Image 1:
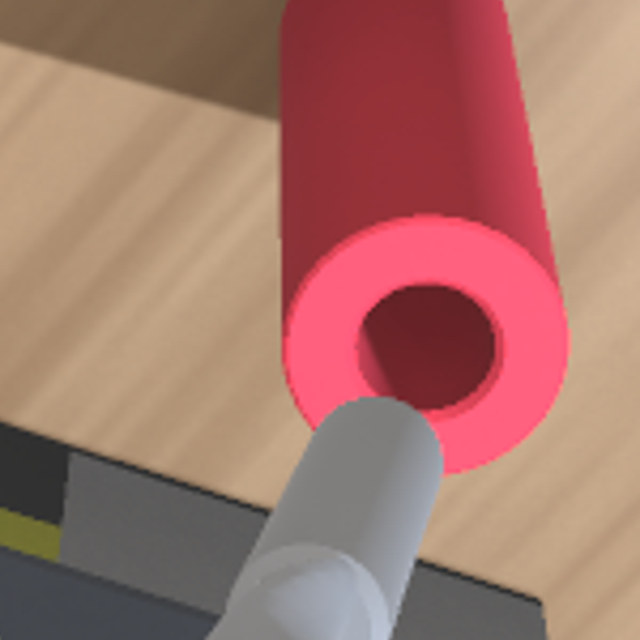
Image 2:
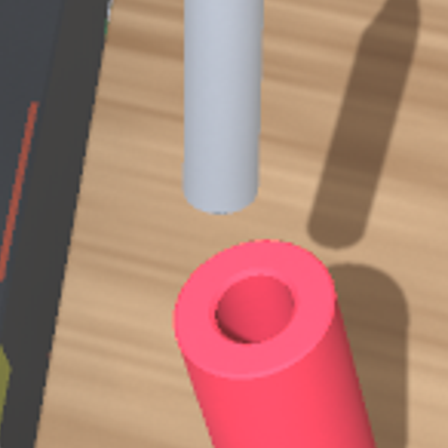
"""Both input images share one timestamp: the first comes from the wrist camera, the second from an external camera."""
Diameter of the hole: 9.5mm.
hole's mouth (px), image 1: [425, 351]
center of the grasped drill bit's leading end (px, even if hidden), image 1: [376, 460]
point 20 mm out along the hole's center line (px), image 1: [439, 485]
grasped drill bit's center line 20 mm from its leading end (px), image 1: [344, 536]
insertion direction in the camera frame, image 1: [0.01, -0.45, 0.89]
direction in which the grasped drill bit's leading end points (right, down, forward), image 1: [0.14, -0.23, 0.96]
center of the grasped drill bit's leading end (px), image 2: [220, 194]
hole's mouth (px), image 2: [253, 305]
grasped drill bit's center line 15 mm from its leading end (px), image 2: [222, 91]
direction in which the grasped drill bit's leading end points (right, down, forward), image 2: [-0.09, 0.87, 0.49]
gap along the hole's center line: 16.8 mm
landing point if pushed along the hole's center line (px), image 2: [246, 280]
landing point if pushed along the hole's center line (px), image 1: [369, 349]
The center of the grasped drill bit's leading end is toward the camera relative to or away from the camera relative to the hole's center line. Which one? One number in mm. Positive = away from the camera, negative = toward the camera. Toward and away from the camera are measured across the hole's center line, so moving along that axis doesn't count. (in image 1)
-0.5
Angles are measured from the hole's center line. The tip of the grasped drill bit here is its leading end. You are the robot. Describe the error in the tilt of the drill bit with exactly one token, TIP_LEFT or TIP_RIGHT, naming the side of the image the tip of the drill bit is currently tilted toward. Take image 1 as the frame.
TIP_RIGHT
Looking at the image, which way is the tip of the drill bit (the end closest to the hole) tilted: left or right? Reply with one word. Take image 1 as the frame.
right
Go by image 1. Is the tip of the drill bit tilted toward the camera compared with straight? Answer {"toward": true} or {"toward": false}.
{"toward": false}
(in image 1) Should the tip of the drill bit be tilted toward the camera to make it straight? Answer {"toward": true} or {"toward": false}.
{"toward": true}
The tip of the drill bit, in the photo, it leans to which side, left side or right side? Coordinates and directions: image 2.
left
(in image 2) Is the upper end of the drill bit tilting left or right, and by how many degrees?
Right, 13.3 degrees
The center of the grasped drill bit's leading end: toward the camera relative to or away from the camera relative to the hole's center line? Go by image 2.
away
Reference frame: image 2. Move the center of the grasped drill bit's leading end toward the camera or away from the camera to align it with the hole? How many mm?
toward, 3.8 mm
